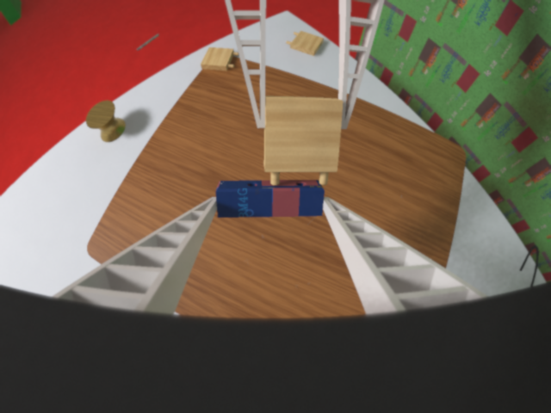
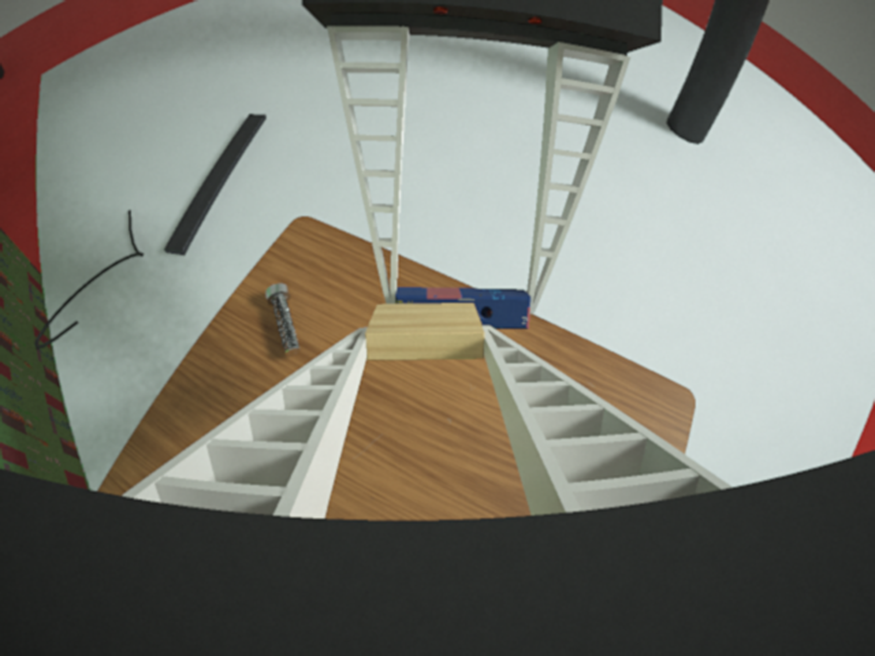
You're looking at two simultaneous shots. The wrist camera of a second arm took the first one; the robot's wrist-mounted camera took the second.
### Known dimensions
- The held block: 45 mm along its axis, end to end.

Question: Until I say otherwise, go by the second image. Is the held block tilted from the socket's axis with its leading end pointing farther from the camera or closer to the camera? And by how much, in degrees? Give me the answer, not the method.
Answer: 0°
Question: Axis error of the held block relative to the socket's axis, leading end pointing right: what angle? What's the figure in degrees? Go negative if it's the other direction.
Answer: +1
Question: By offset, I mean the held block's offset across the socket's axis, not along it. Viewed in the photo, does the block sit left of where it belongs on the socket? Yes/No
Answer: Yes
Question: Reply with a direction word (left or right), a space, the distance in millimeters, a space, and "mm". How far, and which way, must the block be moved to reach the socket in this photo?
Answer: right 11.5 mm
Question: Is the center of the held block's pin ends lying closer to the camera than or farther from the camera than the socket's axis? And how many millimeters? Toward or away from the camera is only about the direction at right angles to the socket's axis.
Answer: Closer, 3.1 mm
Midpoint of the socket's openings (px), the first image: [276, 184]
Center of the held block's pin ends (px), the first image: [299, 184]
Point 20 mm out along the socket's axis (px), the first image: [277, 147]
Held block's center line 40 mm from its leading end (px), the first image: [303, 108]
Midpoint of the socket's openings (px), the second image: [454, 312]
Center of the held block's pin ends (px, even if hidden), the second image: [425, 309]
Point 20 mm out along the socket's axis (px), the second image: [458, 327]
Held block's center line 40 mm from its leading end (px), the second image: [425, 341]
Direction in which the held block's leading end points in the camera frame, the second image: [0.00, -0.28, 0.96]
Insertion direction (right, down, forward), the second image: [-0.01, -0.29, 0.96]
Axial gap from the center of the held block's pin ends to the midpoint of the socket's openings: 0.3 mm
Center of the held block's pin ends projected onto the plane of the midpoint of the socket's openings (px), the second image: [425, 309]
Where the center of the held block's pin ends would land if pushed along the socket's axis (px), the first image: [299, 184]
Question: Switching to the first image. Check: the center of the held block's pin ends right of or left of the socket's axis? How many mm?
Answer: Right, 11.9 mm
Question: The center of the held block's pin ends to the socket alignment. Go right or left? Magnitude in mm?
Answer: Left, 11.9 mm
